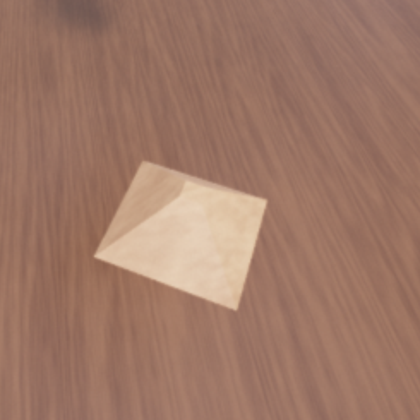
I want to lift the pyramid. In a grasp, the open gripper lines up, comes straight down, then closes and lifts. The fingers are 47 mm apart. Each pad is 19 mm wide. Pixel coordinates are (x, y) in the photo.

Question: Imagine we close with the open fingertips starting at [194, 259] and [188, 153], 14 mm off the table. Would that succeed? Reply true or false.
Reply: false
